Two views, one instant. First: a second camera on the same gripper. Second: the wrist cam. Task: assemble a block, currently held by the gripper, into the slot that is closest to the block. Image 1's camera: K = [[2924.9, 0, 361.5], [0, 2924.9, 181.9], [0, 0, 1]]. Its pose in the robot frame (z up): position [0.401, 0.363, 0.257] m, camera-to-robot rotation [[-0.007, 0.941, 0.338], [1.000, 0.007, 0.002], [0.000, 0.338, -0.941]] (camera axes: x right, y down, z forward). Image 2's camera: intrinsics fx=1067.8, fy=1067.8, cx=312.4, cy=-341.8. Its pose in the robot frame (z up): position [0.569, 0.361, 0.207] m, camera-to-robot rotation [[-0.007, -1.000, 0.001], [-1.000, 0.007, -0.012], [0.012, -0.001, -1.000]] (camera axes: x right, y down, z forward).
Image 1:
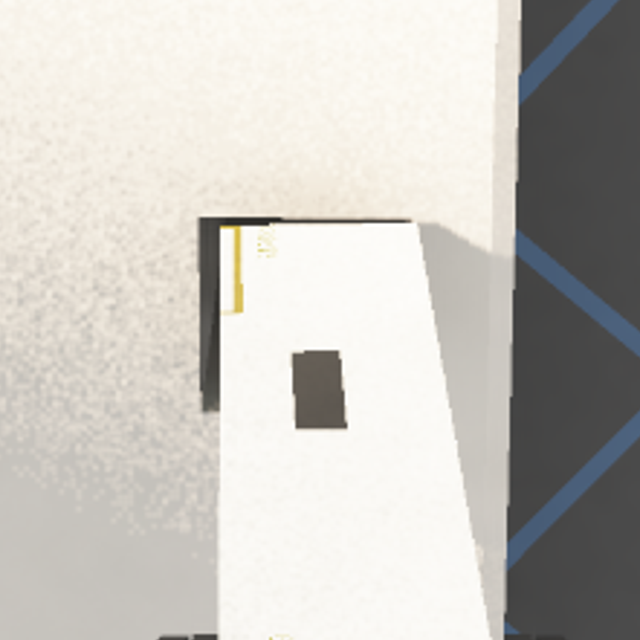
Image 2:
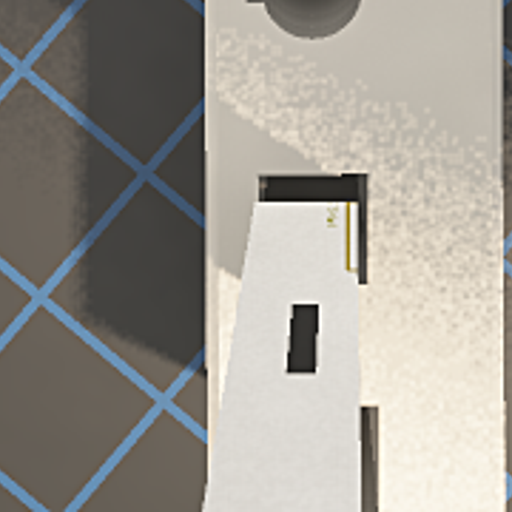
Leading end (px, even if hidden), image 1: (319, 312)
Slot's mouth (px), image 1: (305, 317)
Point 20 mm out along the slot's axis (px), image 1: (300, 427)
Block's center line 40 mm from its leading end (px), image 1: (338, 556)
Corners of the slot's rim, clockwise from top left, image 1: (198, 217), (412, 218), (409, 414), (200, 413)
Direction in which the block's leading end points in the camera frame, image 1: [-0.04, -0.33, 0.94]
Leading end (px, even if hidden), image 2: (306, 250)
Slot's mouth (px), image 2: (313, 229)
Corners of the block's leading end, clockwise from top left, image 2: (259, 203), (352, 204), (353, 296), (260, 296)
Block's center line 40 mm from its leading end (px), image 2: (292, 461)
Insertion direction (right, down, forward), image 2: [-0.01, 0.00, 1.00]
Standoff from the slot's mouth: 2.7 mm
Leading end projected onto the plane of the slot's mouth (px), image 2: (306, 240)
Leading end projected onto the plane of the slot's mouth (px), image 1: (319, 298)
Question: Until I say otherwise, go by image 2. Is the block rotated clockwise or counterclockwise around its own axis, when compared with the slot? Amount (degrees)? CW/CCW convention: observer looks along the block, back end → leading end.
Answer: 0°
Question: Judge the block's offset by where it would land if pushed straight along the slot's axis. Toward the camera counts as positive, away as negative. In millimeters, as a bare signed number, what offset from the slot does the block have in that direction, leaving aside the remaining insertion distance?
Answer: -1.5
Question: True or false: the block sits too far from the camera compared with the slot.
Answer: True
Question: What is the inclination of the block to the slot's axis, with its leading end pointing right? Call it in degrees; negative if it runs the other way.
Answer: 3
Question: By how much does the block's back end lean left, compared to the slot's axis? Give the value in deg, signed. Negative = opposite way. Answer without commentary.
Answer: 3
